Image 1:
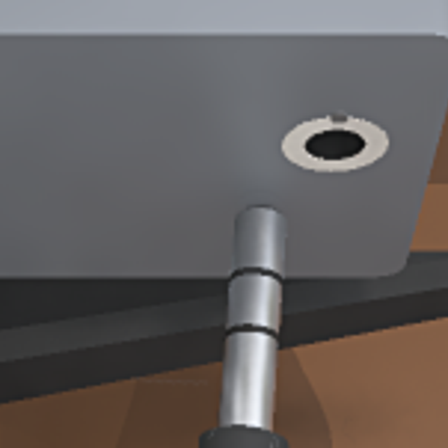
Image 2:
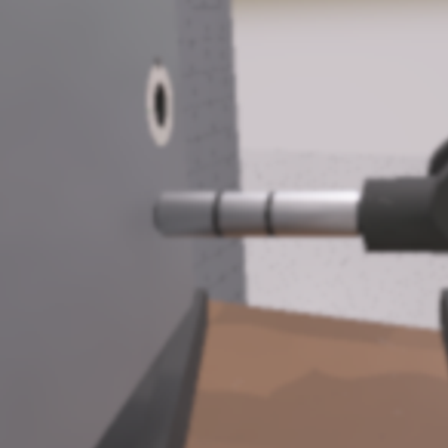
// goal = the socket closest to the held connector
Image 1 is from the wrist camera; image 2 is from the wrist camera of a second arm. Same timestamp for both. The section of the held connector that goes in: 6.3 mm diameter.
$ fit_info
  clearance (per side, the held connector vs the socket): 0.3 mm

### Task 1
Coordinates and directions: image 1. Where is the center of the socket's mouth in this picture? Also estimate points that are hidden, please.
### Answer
x=335, y=144
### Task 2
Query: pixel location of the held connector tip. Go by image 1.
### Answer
x=261, y=213
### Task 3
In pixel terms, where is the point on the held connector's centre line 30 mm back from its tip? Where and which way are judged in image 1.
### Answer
x=243, y=442
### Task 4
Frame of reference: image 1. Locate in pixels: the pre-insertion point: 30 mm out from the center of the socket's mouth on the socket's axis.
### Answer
x=344, y=389
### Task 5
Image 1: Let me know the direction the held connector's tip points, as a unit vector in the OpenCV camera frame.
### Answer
[0.08, -0.90, 0.43]
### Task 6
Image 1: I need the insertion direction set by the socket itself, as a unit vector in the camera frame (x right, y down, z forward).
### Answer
[0.00, -0.91, 0.42]
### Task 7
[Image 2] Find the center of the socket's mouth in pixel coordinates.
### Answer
x=160, y=105
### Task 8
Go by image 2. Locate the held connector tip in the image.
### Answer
x=159, y=214
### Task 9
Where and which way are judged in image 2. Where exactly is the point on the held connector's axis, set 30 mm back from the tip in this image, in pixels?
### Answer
x=366, y=215
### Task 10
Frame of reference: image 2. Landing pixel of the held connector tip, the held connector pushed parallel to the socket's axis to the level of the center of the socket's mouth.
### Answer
x=151, y=215
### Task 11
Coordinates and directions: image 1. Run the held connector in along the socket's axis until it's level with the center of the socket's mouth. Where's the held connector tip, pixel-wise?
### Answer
x=261, y=205
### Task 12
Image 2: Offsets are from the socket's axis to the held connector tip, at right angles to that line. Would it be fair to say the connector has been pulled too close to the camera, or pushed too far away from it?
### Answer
pulled
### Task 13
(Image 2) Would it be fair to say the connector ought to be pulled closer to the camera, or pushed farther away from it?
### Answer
pushed
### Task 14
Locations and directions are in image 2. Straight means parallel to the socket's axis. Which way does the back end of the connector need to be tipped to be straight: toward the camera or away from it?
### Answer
The back end needs to be tipped away from the camera.
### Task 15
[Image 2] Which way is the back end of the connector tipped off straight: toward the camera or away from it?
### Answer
The back end is tipped toward the camera.
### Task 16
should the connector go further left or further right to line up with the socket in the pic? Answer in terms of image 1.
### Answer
further right
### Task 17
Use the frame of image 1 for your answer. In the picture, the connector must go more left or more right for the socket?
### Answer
More right
